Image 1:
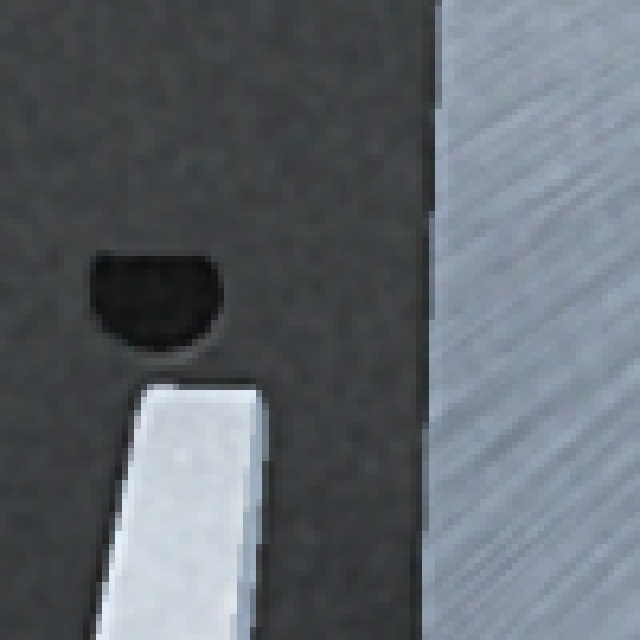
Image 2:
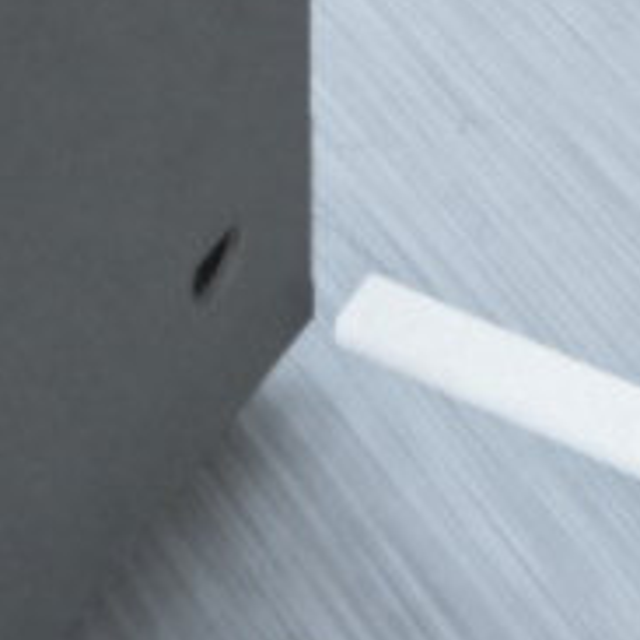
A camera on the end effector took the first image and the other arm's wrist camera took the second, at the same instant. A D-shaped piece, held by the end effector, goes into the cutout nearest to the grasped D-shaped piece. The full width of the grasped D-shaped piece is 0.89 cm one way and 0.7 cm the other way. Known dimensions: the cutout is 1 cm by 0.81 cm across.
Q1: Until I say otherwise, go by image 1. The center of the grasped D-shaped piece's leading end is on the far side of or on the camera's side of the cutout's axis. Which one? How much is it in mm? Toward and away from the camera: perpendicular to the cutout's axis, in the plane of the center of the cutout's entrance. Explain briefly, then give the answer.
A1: Image 1: tip at (202, 423), cutout at (155, 297)
Image 2: tip at (355, 309), cutout at (219, 263)
Let g be the gap along the axis, d the offset away from image 1's camera, and s the offset to the right in image 1
s ≈ 5.0 mm
In image 1 it looks 7.7 mm out along the axis: 0.37 g + 0.93 d - 0.03 s = 7.7
In image 2 it looks 16.0 mm out along the axis: 0.92 g + 0.27 d + 0.28 s = 16.0
Solving: g = 15.2 mm, d = 2.4 mm
=> 2.4 mm to the far side

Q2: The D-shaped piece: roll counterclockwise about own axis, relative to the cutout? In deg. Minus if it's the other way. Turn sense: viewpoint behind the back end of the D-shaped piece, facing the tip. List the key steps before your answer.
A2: Across its tip, its midline runs from (138, 422) to (266, 424)
Matched to the cutout, that would run from (138, 422) to (266, 424)
So it's rolled about 0°
=> 0

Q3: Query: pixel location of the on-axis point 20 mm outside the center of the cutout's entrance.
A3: (130, 406)

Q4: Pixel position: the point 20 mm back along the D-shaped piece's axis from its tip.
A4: (186, 548)

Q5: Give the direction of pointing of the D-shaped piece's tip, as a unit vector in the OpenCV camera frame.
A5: [0.01, -0.32, 0.95]

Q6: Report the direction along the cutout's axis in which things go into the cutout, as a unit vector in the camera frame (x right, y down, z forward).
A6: [0.03, -0.34, 0.94]

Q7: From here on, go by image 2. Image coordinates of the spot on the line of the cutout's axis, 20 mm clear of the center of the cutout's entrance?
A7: (372, 335)

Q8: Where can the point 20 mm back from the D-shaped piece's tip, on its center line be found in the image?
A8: (513, 378)

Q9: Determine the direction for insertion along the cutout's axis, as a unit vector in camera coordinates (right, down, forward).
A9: [-0.88, -0.38, 0.30]

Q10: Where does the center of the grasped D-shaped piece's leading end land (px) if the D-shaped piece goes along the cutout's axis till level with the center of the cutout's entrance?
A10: (242, 256)

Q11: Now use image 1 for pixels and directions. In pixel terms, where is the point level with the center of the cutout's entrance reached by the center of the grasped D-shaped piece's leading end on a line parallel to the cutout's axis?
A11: (216, 340)

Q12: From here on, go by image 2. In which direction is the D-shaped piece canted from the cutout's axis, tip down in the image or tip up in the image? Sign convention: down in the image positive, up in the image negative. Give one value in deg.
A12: 1
